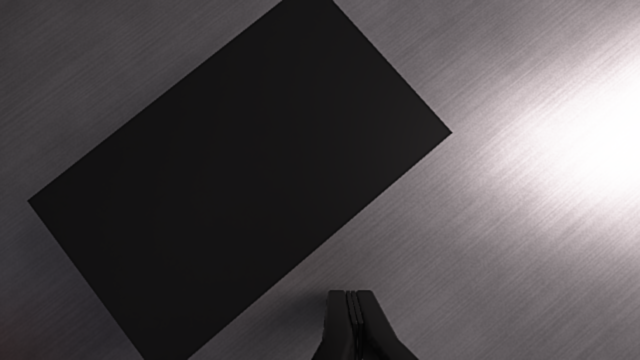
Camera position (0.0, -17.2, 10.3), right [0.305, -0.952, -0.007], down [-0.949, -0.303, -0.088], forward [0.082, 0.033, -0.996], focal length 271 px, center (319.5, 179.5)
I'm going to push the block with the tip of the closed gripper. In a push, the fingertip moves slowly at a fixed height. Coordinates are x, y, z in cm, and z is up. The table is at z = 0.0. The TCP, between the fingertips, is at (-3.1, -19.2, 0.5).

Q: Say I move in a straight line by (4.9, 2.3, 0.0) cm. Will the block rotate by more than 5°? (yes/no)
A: yes

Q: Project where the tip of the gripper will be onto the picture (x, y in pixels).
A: (329, 153)

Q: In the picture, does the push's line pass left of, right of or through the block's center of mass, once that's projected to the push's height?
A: Right of it

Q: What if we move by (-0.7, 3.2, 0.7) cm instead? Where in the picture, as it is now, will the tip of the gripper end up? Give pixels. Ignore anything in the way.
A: (251, 304)

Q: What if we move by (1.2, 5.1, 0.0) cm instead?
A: (222, 228)
